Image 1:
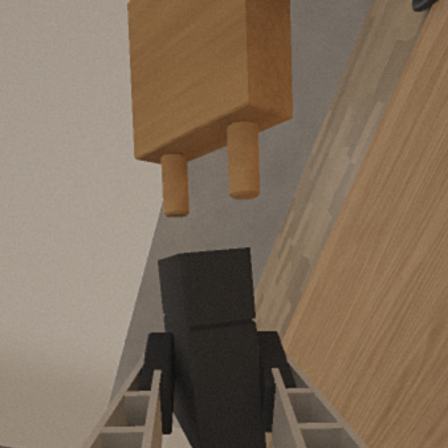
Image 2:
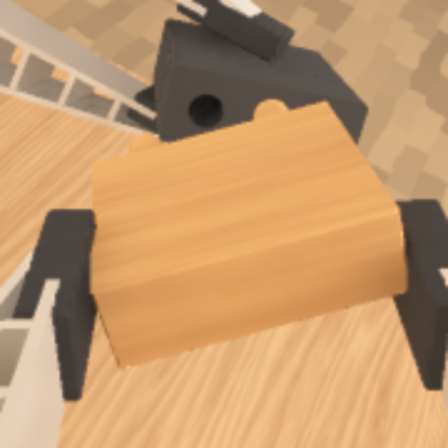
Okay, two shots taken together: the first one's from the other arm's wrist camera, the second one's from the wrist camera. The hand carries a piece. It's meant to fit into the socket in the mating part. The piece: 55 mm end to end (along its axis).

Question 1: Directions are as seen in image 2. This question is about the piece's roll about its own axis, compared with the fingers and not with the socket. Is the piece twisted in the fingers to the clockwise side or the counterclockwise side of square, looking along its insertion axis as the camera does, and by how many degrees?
the counterclockwise side, 12 degrees
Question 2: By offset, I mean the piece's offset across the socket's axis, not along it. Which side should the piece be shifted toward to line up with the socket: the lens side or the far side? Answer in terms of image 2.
the far side
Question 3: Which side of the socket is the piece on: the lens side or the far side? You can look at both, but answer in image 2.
the lens side
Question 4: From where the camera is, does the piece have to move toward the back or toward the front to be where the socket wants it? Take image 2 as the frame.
back
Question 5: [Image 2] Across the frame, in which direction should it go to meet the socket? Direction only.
right
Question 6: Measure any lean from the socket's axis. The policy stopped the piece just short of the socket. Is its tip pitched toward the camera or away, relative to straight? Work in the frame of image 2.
Its tip is pitched toward the camera.
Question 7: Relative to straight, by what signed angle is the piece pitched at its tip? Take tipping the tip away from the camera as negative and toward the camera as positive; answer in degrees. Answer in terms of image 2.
+5°
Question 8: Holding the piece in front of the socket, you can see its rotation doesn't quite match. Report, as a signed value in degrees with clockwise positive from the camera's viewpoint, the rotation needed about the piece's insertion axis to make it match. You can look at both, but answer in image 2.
+27 degrees
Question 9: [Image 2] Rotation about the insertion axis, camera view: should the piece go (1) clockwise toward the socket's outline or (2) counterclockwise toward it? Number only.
1
